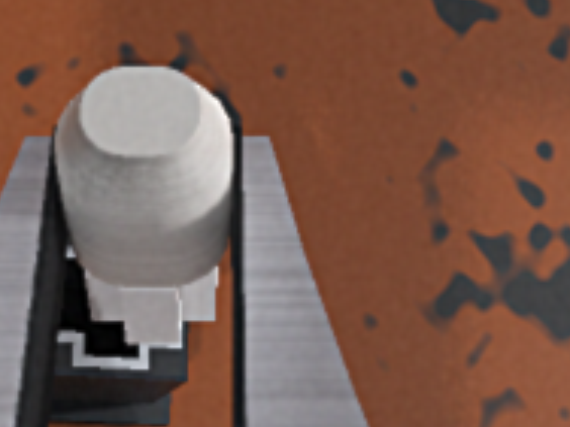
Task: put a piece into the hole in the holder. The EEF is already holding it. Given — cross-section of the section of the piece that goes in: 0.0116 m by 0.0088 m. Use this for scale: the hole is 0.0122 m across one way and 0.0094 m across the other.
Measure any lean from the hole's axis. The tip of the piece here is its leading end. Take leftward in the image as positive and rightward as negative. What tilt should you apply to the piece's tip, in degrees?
15°

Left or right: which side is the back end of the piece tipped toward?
Left

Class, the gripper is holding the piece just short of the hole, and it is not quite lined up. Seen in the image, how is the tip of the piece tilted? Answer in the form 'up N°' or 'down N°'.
down 9°

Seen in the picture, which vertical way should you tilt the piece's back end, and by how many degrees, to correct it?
Down, 9°
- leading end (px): [154, 286]
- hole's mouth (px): [112, 296]
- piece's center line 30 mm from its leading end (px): [144, 158]
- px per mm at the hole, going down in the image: 10.3
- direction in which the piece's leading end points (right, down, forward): [0.00, 0.58, 0.81]
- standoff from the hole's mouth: 10.0 mm
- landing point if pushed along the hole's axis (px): [131, 306]
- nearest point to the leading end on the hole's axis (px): [134, 277]
